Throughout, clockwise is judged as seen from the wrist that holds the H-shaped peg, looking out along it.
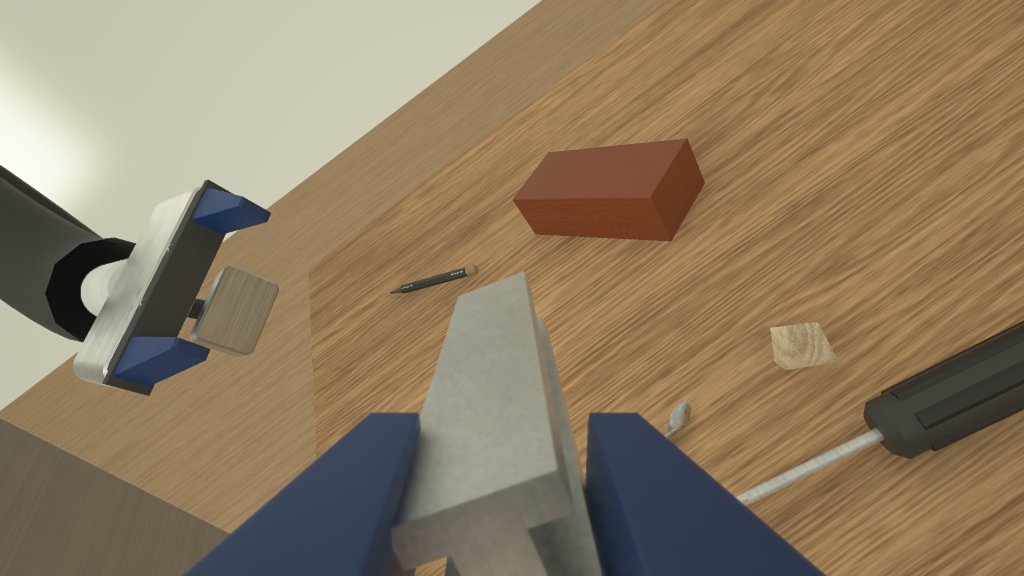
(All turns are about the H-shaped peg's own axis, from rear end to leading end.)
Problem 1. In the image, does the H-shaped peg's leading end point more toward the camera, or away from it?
away
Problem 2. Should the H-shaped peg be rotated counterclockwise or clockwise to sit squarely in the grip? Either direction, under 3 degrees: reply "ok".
clockwise
